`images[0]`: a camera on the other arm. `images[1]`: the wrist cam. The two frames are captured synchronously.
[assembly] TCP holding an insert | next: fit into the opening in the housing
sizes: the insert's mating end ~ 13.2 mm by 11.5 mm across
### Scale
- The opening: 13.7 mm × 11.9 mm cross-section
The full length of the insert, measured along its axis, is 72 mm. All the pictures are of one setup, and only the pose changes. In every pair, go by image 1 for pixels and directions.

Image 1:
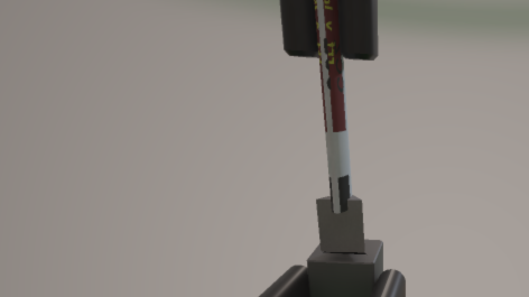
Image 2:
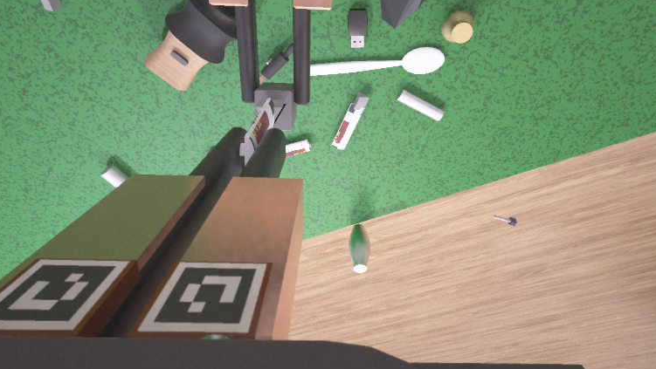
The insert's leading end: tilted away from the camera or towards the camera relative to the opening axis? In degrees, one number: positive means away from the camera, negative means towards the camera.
-1.5
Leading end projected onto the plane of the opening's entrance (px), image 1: (345, 252)

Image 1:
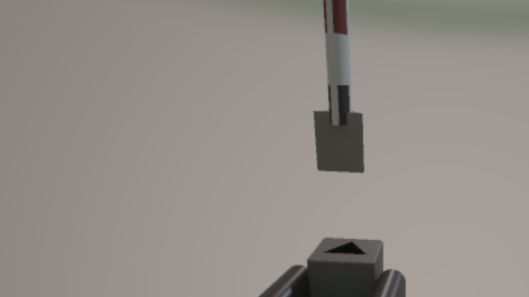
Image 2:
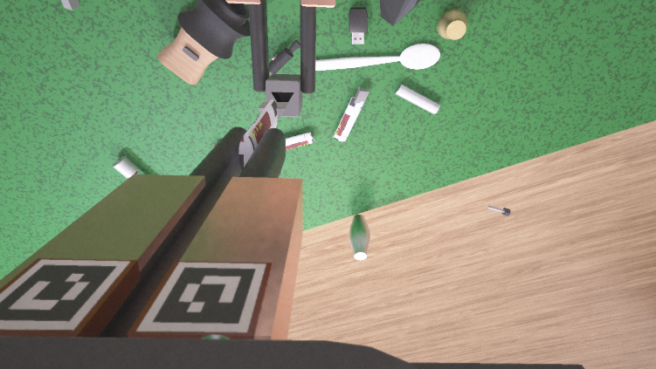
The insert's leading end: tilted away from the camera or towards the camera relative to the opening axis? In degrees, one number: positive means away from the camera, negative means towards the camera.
0.0
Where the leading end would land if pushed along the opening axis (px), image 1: (347, 249)
